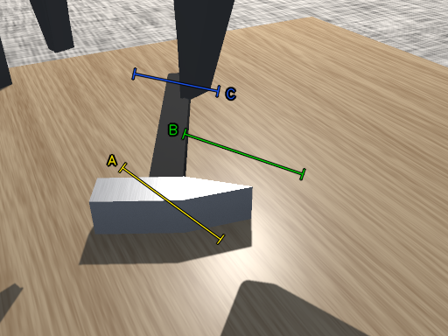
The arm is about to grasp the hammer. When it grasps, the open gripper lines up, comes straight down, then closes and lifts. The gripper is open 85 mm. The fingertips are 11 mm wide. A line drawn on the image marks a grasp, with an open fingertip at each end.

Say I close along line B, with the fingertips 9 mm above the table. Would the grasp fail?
Yes
